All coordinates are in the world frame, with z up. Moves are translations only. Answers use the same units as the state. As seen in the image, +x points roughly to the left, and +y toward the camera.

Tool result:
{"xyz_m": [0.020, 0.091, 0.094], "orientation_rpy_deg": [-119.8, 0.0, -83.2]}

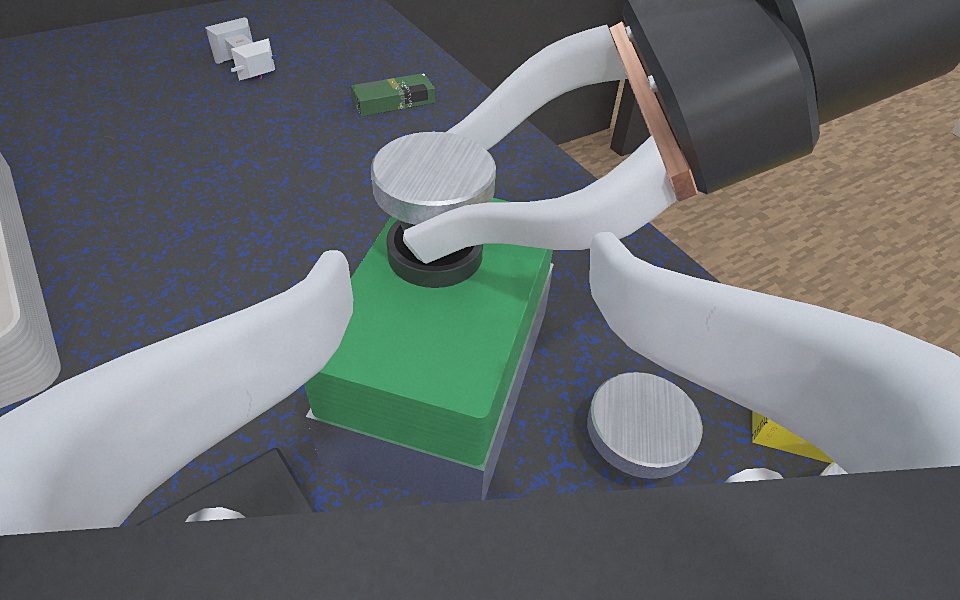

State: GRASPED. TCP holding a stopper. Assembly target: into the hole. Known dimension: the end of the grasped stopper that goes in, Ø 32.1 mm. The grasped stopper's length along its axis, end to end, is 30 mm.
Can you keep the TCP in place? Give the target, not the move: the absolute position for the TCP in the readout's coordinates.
[0.020, 0.091, 0.094]
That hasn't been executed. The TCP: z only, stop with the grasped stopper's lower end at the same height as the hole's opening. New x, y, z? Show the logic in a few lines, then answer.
Now at [0.020, 0.091, 0.094]
Move by [0.000, 0.000, -0.005]
x: 0.020 + 0.000 = 0.020
y: 0.091 + 0.000 = 0.091
z: 0.094 - 0.005 = 0.089
So: [0.020, 0.091, 0.089]
